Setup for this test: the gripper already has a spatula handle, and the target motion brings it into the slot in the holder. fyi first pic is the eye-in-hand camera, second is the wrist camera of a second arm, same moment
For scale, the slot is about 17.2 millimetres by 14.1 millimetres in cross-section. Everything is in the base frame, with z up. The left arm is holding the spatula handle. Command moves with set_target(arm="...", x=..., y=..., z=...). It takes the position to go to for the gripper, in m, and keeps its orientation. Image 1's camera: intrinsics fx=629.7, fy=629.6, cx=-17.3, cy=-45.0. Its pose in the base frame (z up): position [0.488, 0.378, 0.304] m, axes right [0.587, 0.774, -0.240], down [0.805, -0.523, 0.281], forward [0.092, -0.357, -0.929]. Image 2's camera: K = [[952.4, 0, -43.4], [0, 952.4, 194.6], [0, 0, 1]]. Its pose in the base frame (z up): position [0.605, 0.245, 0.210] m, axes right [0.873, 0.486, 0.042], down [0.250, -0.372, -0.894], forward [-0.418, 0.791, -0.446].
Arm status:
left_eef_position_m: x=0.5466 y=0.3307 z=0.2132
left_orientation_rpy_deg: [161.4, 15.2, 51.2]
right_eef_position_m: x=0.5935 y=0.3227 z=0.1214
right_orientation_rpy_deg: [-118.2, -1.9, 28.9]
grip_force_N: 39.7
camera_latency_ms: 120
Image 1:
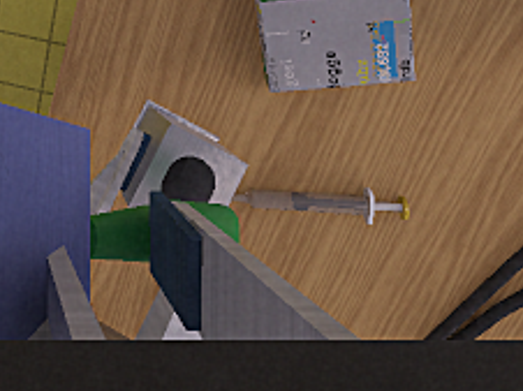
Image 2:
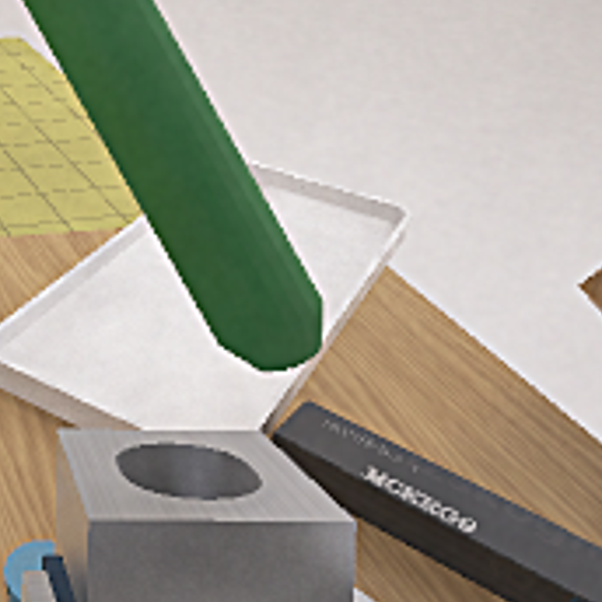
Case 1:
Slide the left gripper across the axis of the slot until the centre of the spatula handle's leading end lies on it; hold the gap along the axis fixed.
set_target(arm="left", x=0.5371, y=0.3293, z=0.2115)
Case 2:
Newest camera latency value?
120 ms
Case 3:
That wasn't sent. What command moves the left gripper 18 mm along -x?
set_target(arm="left", x=0.5286, y=0.3307, z=0.2132)
